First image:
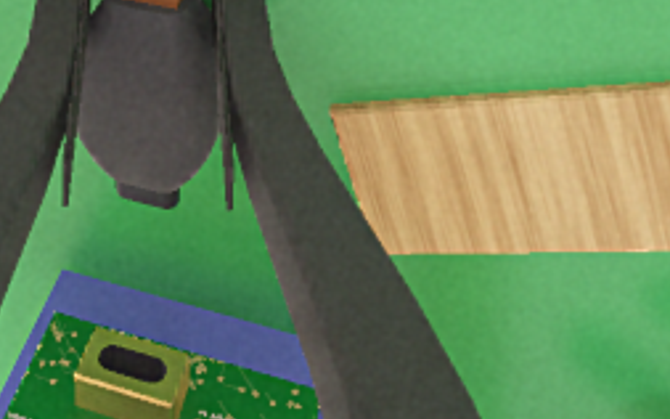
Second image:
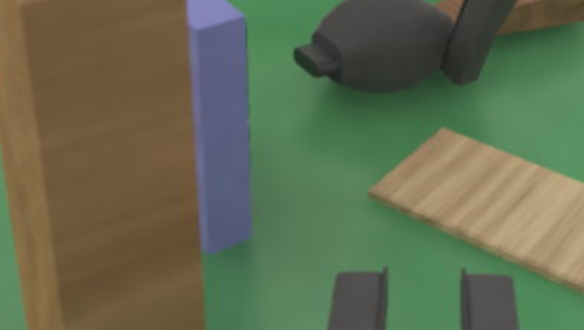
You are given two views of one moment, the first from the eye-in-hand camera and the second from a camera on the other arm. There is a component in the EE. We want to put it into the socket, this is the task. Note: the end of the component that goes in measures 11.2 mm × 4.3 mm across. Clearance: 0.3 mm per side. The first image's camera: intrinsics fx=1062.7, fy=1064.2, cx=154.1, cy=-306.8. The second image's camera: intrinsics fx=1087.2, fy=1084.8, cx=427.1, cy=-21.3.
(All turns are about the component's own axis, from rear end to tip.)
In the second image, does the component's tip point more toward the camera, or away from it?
toward

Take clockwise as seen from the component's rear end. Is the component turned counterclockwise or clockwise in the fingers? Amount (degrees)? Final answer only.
18° clockwise
